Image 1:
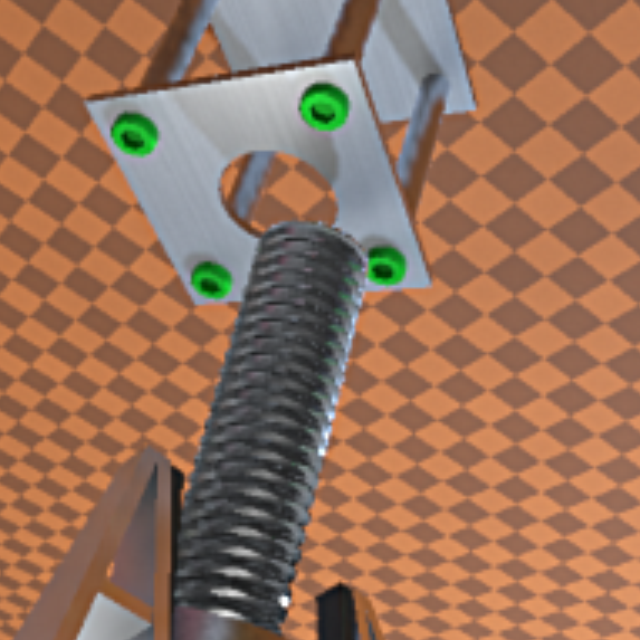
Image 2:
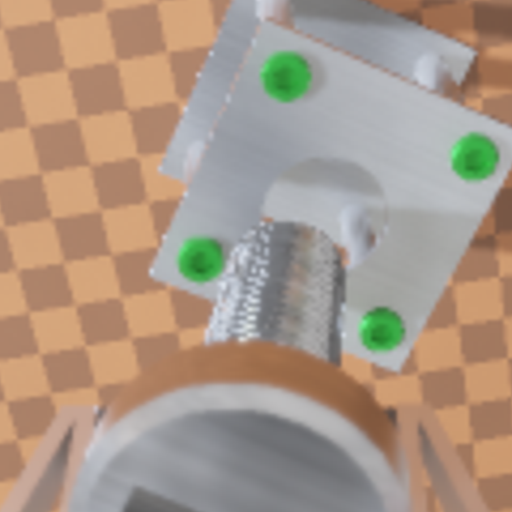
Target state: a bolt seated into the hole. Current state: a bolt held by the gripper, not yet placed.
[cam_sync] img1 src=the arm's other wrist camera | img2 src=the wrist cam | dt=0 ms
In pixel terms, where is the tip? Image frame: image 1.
[314, 255]

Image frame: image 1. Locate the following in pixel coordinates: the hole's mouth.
[277, 200]

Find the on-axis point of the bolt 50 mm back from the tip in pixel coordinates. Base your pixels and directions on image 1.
[226, 588]

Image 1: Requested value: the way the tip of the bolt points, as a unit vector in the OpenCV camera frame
[0.21, -0.87, 0.45]

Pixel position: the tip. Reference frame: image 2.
[286, 273]

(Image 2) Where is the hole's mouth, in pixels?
[325, 216]

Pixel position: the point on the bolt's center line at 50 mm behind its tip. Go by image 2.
[255, 446]

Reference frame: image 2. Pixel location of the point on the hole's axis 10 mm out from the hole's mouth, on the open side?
[331, 245]

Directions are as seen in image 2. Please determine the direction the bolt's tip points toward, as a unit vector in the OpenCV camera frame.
[0.05, -0.39, 0.92]

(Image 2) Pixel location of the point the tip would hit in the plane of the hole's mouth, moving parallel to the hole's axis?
[283, 248]

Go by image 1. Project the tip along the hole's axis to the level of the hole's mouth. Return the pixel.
[328, 213]

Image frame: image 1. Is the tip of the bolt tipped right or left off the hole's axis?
Left

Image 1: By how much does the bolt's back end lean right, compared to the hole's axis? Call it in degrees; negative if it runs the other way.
3

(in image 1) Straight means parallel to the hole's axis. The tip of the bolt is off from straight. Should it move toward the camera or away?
away
